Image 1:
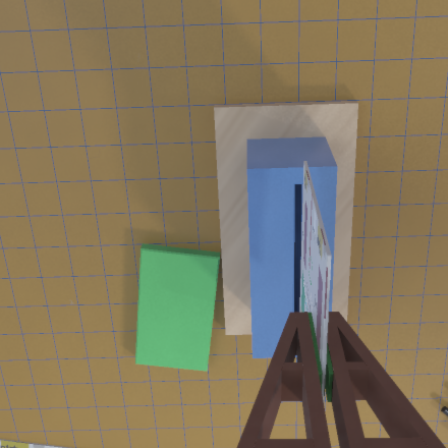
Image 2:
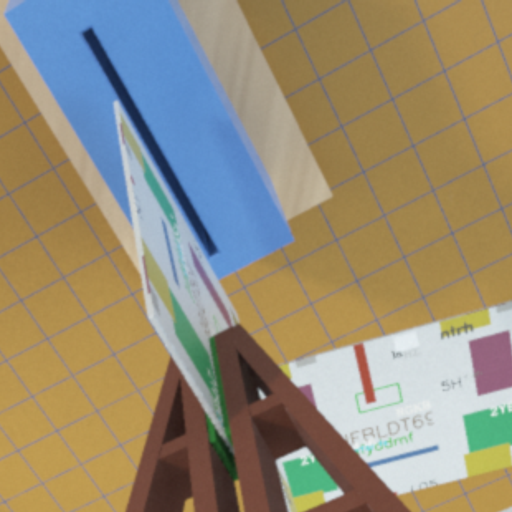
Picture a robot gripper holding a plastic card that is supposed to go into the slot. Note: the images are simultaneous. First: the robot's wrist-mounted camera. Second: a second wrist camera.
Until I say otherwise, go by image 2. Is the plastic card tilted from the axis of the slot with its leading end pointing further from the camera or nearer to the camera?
nearer

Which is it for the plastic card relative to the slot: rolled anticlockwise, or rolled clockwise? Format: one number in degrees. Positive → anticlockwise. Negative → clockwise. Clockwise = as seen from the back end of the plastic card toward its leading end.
-1

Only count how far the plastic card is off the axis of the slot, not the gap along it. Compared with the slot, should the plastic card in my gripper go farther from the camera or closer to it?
It should go closer to the camera.

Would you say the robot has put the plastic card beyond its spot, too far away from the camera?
Yes

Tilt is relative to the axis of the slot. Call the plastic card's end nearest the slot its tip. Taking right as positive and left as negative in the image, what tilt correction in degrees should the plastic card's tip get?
2°

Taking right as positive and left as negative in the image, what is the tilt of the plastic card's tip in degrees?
-2°

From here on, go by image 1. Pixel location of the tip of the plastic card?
[302, 244]

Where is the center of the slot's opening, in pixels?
[297, 262]

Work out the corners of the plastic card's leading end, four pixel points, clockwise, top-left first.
[303, 165], [306, 165], [302, 316], [299, 316]

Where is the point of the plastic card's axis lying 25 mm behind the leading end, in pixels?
[307, 272]

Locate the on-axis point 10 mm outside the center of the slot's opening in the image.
[299, 274]

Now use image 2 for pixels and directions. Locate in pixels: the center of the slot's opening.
[154, 149]

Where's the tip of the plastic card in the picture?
[178, 213]

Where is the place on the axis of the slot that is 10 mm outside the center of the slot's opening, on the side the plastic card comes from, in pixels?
[156, 164]

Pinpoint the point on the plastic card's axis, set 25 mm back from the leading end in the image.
[192, 268]

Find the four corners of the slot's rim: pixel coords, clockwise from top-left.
[81, 34], [91, 28], [219, 252], [209, 257]

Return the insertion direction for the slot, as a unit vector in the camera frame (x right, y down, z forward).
[0.00, -0.51, 0.86]

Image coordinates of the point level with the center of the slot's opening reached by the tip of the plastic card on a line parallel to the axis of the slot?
[175, 195]

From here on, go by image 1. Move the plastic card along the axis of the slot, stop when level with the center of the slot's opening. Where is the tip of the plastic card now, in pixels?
[300, 232]

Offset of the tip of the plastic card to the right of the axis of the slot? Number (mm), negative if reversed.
2.7

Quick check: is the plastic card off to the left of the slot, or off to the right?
It's off to the right.

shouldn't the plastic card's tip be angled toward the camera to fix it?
yes

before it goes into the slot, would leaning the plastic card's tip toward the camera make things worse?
no
